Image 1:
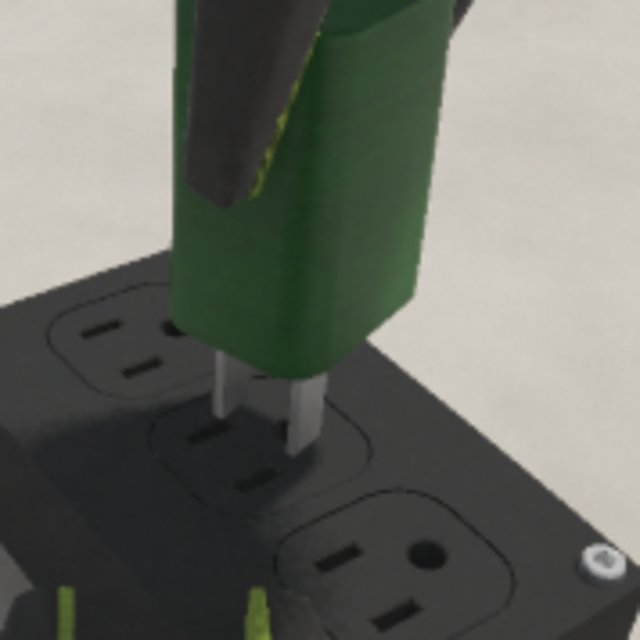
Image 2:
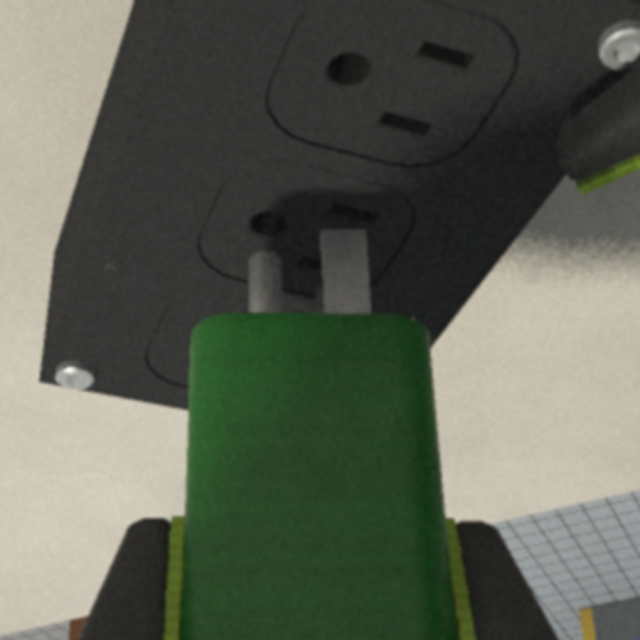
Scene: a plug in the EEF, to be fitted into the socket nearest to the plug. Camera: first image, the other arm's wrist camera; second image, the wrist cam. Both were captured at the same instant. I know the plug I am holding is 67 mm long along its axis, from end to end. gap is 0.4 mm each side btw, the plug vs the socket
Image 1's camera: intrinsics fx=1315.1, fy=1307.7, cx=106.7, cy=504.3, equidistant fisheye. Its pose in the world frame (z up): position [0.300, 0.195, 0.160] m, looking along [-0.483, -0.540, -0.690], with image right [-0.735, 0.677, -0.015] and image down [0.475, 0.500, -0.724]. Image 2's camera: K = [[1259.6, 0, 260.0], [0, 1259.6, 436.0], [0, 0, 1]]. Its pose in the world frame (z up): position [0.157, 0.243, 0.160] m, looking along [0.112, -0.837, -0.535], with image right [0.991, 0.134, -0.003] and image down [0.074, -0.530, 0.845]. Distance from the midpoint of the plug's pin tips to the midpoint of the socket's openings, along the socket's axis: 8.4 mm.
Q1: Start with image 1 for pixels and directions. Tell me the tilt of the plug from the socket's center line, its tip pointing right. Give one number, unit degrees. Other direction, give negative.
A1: 0
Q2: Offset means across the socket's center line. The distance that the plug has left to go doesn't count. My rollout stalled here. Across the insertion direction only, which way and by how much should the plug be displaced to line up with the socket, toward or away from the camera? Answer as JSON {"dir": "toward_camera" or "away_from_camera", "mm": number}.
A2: {"dir": "away_from_camera", "mm": 1.8}
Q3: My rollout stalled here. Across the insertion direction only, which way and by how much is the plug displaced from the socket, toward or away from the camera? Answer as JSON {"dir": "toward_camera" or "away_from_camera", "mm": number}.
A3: {"dir": "toward_camera", "mm": 1.8}
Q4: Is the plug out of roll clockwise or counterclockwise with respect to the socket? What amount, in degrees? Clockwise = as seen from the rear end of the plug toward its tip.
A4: 18 deg counterclockwise
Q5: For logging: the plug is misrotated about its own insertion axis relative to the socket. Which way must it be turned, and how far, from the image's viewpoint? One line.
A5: clockwise 18 degrees
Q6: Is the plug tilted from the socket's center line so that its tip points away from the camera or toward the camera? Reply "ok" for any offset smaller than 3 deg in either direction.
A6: ok
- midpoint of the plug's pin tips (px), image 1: (286, 408)
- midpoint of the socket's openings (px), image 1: (260, 442)
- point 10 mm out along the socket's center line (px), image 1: (264, 390)
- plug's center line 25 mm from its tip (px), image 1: (299, 265)
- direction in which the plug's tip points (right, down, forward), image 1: [0.02, 0.72, 0.69]
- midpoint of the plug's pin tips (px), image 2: (305, 259)
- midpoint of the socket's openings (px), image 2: (305, 234)
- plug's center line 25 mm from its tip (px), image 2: (308, 401)
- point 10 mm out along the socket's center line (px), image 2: (306, 285)
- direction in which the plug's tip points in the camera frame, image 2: [0.00, -0.85, 0.53]
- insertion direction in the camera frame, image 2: [0.00, -0.84, 0.54]
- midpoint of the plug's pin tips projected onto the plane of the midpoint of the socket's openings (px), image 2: (304, 216)
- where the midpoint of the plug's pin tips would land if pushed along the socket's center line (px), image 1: (282, 452)
